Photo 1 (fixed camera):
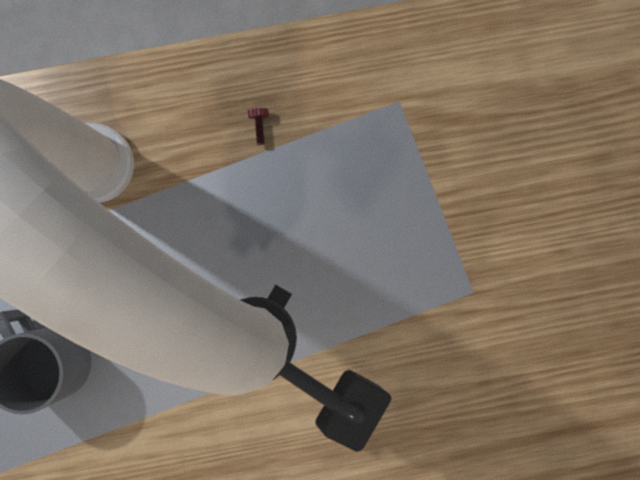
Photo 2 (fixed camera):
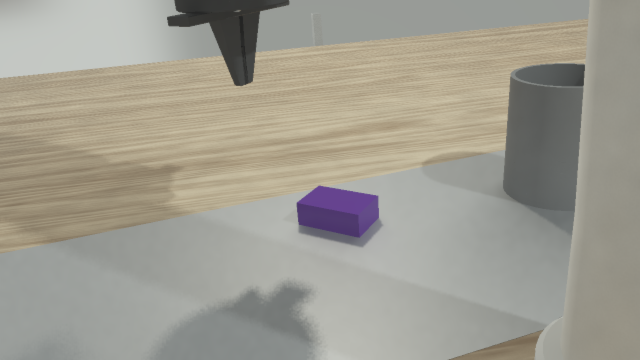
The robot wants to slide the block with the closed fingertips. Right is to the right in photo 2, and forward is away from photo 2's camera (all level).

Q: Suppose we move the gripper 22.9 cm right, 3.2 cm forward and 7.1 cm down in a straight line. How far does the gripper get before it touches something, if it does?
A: About 20.2 cm
